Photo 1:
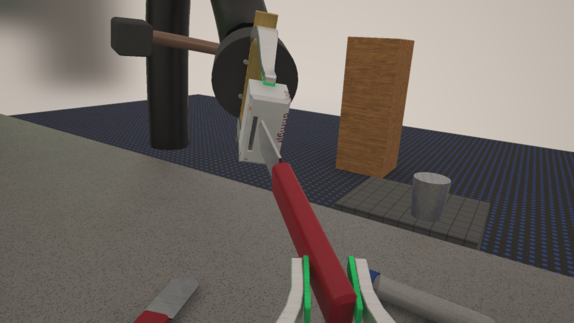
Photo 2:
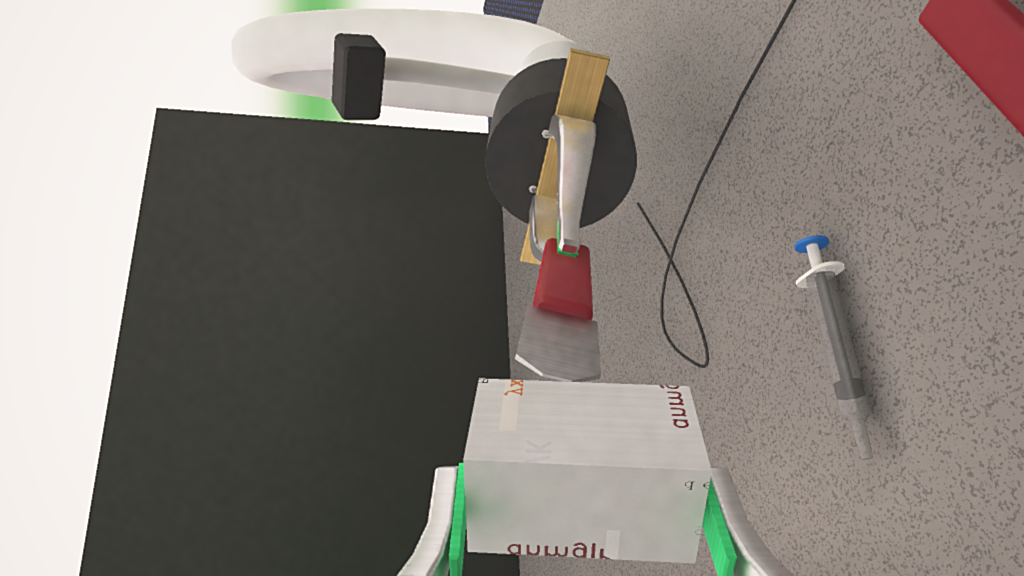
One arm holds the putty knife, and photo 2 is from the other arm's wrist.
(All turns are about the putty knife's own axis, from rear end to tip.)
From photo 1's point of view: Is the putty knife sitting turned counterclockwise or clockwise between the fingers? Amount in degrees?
clockwise, 1°
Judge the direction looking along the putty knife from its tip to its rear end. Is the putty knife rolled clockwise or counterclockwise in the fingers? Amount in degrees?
counterclockwise, 1°
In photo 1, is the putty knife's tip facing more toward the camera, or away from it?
away
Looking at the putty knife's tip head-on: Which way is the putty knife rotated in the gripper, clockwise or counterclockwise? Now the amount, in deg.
counterclockwise, 1°
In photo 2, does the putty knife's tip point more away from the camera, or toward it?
toward
